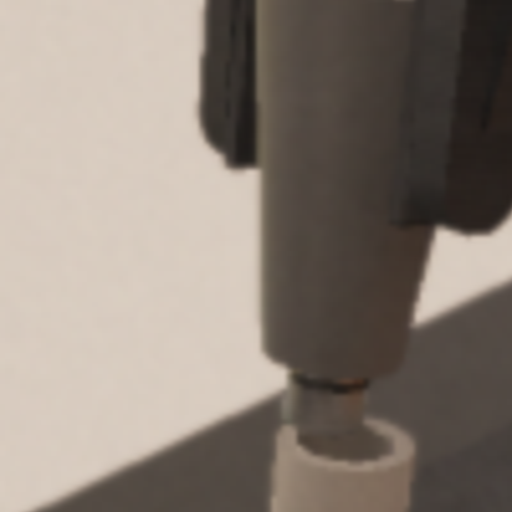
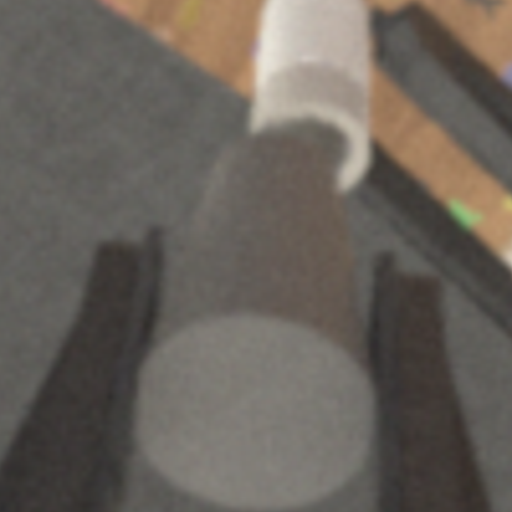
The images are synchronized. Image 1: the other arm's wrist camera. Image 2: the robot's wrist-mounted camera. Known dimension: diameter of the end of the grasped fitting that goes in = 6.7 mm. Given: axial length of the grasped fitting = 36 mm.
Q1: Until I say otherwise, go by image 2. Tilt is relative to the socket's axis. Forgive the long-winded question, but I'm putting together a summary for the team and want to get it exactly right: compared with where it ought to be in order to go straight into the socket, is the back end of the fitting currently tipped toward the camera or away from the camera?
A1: Toward

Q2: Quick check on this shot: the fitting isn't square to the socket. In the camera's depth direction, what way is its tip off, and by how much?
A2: Away from the camera, 3.3°

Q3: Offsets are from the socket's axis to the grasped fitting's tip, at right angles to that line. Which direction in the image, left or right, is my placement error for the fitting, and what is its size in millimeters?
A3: Left, 2.8 mm

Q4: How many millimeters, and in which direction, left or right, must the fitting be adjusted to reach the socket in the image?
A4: 2.8 mm, right

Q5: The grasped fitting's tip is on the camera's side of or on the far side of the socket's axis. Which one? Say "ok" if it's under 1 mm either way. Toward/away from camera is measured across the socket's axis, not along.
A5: ok
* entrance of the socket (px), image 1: (345, 441)
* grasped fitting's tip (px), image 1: (323, 422)
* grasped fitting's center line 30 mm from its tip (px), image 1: (366, 59)
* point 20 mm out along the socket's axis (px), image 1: (367, 204)
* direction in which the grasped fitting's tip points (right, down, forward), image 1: [-0.10, 0.96, 0.26]
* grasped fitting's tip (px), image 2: (279, 151)
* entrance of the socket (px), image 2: (309, 150)
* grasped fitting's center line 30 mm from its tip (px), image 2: (258, 362)
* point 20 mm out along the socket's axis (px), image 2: (302, 293)
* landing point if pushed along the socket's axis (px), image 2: (279, 147)
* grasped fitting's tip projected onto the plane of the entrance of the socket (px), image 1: (323, 428)
